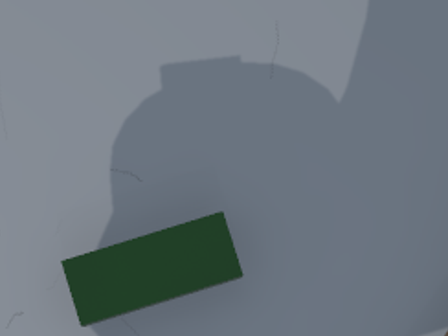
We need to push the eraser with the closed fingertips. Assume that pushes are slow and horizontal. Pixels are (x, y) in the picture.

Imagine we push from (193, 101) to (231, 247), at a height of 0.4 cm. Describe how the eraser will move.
It slides, and turns clockwise by about 25° (seen from above).
